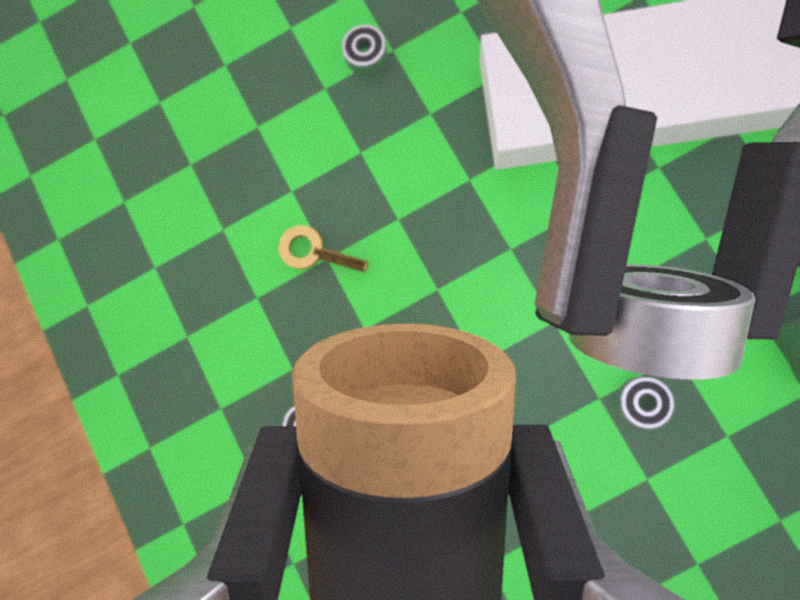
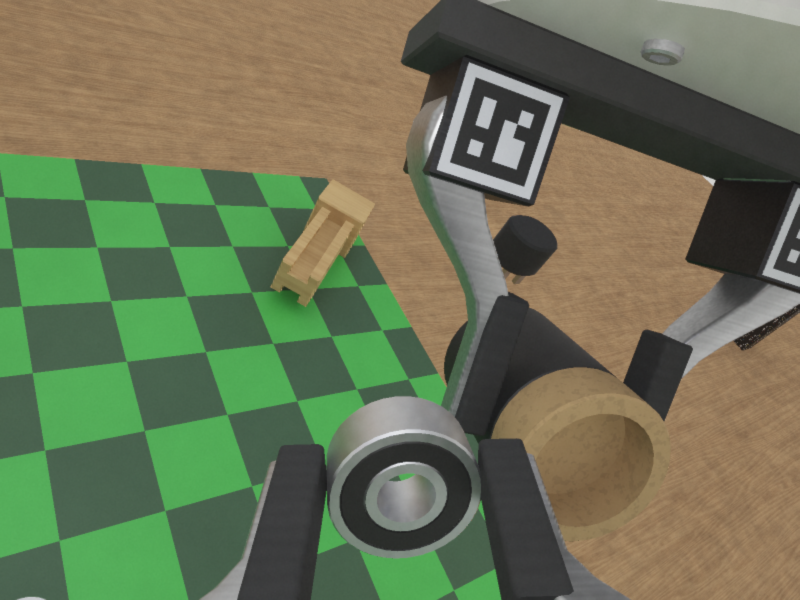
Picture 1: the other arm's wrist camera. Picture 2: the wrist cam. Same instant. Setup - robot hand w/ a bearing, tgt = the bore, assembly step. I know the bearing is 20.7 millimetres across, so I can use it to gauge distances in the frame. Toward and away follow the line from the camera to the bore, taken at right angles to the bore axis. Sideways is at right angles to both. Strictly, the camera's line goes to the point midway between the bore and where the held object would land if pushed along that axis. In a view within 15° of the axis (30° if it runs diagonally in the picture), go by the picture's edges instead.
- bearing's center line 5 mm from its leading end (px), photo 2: (402, 481)

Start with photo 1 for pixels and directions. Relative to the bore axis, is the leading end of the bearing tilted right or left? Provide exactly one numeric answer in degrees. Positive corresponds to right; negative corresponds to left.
-1
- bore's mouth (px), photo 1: (403, 362)
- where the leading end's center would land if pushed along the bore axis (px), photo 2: (397, 456)

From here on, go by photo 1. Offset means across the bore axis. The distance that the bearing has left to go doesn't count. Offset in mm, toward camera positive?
-10.7 mm
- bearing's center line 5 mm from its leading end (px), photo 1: (656, 309)
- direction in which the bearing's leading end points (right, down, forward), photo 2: [-0.14, -0.35, 0.93]

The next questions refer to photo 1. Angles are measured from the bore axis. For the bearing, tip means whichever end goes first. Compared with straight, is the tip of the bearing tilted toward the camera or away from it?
The tip is tilted 2° toward the camera.

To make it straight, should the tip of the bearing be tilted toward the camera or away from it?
The tip should be tilted 2° away from the camera.
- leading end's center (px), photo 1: (650, 345)
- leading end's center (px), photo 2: (398, 458)
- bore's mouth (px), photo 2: (592, 472)
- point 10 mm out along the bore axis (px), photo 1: (403, 287)
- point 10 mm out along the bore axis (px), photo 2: (626, 514)
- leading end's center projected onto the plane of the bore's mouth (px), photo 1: (649, 350)

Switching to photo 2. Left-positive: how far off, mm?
24.7 mm

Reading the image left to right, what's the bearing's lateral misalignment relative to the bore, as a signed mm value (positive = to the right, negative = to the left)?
-24.7 mm
